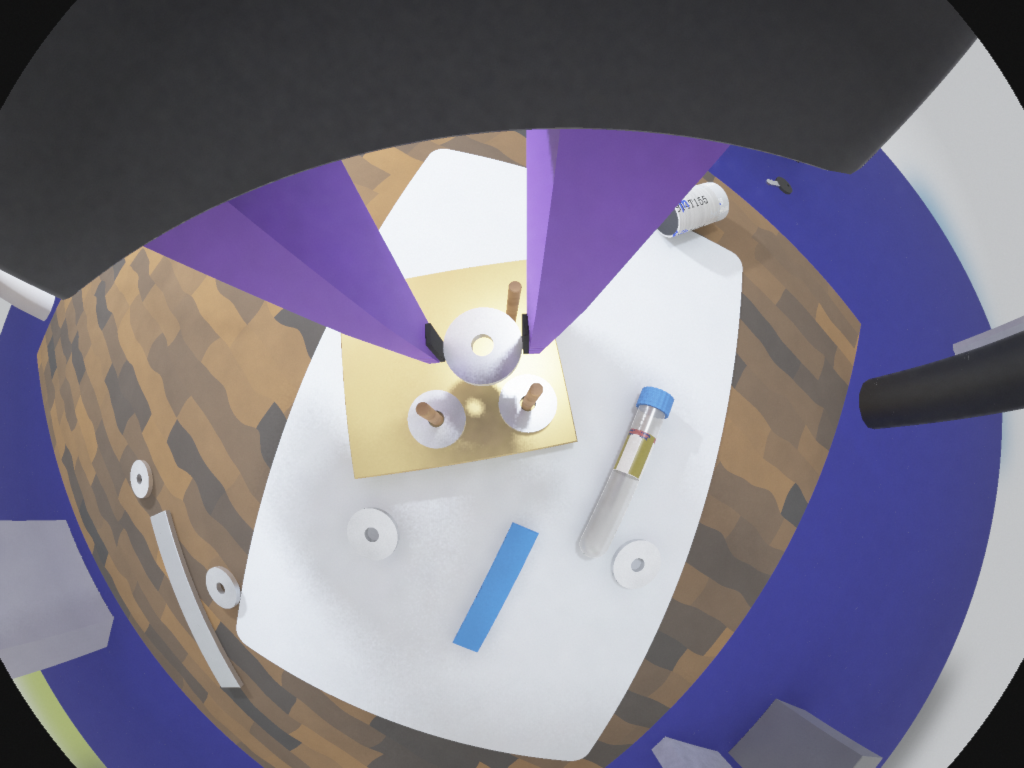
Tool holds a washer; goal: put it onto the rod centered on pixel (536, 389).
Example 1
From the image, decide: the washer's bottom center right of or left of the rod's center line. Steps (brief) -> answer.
Bottom at (483, 348), rod at (536, 389)
Gap along the axis ≈ 11.7 mm
Pushed straight on, it lands at (484, 356)
Its miss has a component of 52.5 px left
Scale that way ≈ 2.29 px/mm
Offset = 52.5 / 2.29 = 22.9 mm
Final answer: Left
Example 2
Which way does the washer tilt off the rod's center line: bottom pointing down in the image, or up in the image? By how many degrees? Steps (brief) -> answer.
Bottom at (483, 348)
10 mm back along its center line: (481, 341)
If it were straight, that would be at (483, 340)
The difference has a component of 1.4 px down in the image
At about 2.48 px/mm, that's 1.4 / 2.48 = 0.6 mm
Its top leans asin(0.6 / 10) = 3° that way, so its bottom points up in the image
Final answer: Up, 3°
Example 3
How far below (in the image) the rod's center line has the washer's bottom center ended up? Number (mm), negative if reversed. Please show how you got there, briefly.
Bottom at (483, 348), rod at (536, 389)
Gap along the axis ≈ 11.7 mm
Pushed straight on, it lands at (484, 356)
Its miss has a component of 32.5 px up in the image
Scale that way ≈ 2.23 px/mm
Offset = 32.5 / 2.23 = 14.6 mm
Final answer: -14.6
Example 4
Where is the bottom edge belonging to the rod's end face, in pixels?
(536, 395)
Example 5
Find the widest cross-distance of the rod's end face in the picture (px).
12 px
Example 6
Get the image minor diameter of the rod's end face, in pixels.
12 px
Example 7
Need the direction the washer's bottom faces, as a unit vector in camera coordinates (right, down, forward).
[0.02, 0.15, 0.99]
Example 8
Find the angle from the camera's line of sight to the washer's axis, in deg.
16°
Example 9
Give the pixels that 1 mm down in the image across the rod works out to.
2.3
